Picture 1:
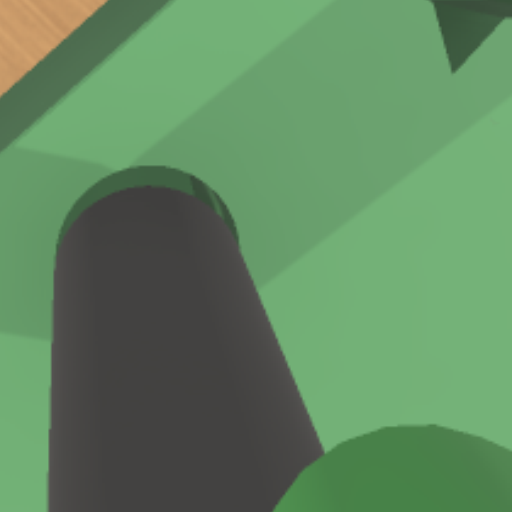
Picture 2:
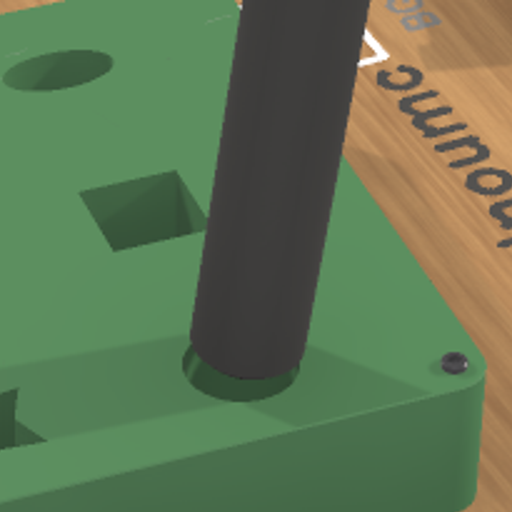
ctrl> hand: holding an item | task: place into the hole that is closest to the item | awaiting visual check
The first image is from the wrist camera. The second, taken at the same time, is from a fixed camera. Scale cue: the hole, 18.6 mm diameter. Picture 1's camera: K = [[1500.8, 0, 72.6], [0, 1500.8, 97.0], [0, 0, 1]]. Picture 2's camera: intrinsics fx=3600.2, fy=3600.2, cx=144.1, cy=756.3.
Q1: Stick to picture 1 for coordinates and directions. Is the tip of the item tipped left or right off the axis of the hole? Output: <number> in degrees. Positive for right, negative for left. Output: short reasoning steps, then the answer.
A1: Tip at (147, 272)
30 mm back along its center line: (168, 383)
If it were straight, that would be at (212, 373)
The difference has a component of 43.5 px left
At about 12.6 px/mm, that's 43.5 / 12.6 = 3.5 mm
Its tail end leans asin(3.5 / 30) = 7° that way, so its tip points right
Answer: 7

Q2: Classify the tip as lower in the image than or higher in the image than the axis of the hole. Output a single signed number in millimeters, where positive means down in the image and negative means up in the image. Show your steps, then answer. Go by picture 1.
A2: Tip at (147, 272), hole at (148, 257)
Gap along the axis ≈ 2.4 mm
Pushed straight in, it lands at (143, 266)
Its miss has a component of 9.1 px down in the image
Scale that way ≈ 9.8 px/mm
Offset = 9.1 / 9.8 = 0.9 mm
Answer: 0.9

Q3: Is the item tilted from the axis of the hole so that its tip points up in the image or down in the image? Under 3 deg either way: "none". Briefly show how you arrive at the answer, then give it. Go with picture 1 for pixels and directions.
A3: Tip at (147, 272)
30 mm back along its center line: (168, 383)
If it were straight, that would be at (212, 373)
The difference has a component of 9.3 px down in the image
At about 12.31 px/mm, that's 9.3 / 12.31 = 0.8 mm
Its tail end leans asin(0.8 / 30) = 2° that way, so its tip points up in the image
Answer: none
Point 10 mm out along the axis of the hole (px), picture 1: (166, 284)
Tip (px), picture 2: (245, 349)
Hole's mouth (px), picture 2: (240, 364)
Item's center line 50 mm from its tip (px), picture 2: (290, 89)
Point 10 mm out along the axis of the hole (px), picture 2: (241, 314)
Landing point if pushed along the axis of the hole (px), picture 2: (245, 361)
